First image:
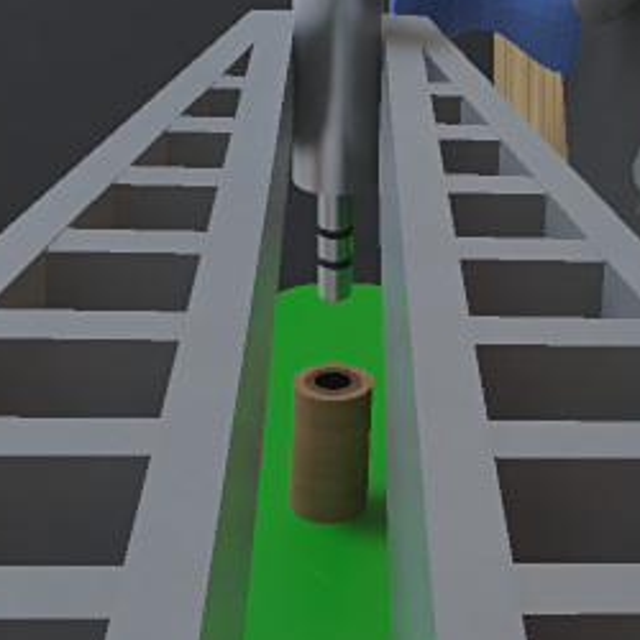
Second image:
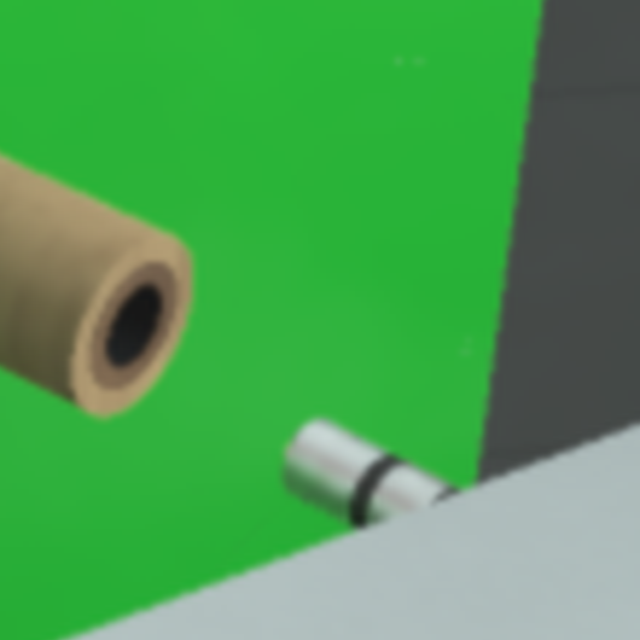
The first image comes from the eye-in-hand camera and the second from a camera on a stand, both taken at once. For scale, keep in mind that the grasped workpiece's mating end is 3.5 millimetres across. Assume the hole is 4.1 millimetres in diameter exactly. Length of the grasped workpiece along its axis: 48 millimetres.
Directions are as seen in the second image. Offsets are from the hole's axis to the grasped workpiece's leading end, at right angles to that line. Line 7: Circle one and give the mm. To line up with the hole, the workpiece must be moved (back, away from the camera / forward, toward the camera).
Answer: Back, away from the camera, 2.7 mm

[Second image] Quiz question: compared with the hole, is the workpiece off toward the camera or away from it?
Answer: Toward it
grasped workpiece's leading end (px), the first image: (335, 297)
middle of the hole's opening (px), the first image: (333, 381)
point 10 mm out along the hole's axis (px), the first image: (336, 296)
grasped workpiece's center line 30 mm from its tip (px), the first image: (338, 29)
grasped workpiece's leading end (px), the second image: (300, 452)
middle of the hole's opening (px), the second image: (133, 325)
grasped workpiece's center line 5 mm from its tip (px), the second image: (390, 500)
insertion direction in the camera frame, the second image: [-0.80, -0.33, 0.51]
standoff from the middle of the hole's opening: 11.5 mm
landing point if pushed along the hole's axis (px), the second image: (88, 349)
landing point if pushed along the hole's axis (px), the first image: (331, 395)

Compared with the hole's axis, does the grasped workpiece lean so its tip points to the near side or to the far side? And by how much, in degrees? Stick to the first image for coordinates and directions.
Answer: far side, 4.5°

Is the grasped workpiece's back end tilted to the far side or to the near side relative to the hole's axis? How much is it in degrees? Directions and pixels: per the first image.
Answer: near side, 4.5°
